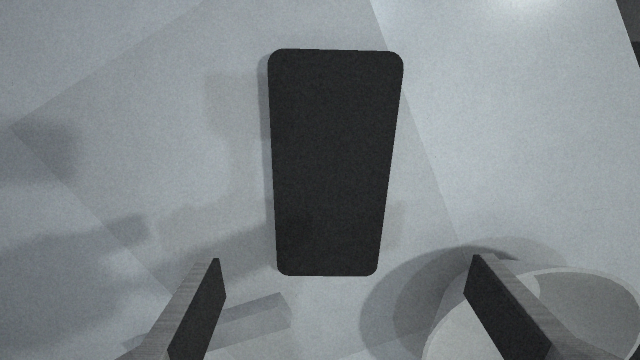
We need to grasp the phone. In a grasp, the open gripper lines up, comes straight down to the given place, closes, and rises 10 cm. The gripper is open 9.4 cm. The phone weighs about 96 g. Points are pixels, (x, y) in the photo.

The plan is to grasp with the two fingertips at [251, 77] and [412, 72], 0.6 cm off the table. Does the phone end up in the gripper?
Yes.
